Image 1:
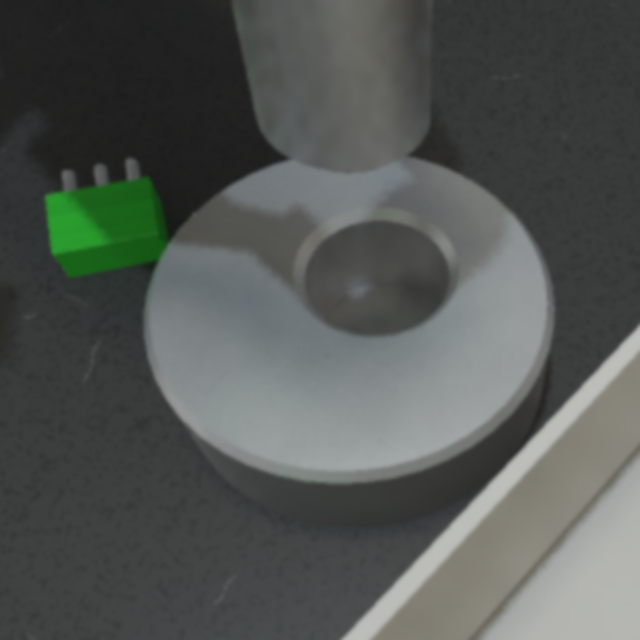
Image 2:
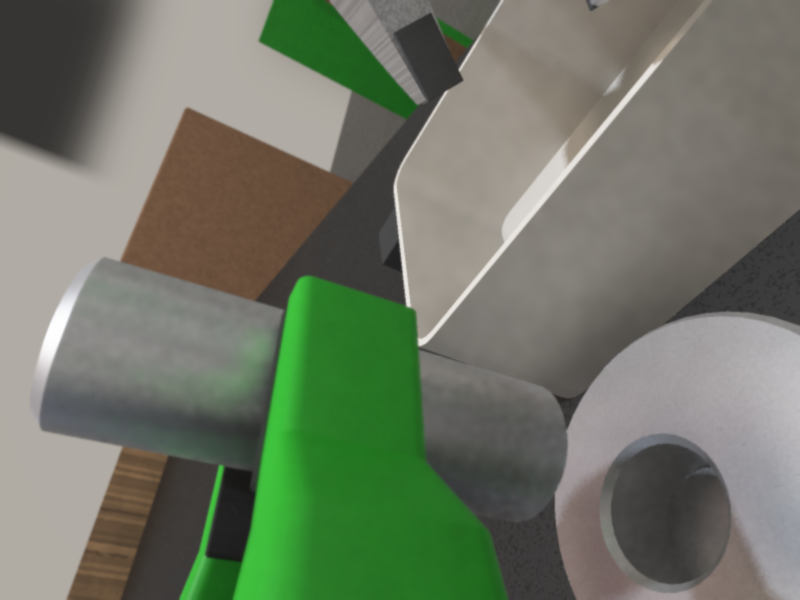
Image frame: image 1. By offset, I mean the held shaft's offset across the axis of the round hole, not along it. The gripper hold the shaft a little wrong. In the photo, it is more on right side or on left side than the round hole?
Left side
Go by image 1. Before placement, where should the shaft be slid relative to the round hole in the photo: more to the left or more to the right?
It should be slid more to the right.
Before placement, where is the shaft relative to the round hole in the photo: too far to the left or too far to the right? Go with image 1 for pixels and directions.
It's too far to the left.
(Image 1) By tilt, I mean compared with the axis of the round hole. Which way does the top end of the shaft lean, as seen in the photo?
Right
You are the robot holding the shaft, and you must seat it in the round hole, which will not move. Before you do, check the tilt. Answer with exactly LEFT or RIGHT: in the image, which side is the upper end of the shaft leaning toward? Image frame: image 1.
RIGHT
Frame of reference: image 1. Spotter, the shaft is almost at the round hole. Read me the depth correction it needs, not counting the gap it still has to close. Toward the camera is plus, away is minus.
-4.1 mm
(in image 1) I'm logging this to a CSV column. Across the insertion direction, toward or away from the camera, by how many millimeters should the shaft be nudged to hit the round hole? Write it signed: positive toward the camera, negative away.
-4.1
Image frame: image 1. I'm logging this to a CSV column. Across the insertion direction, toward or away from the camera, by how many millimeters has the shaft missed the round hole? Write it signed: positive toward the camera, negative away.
4.1
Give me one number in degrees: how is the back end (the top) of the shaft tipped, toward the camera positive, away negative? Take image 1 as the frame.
-2.0°
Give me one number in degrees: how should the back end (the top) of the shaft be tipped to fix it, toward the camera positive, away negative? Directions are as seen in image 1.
+2.0°
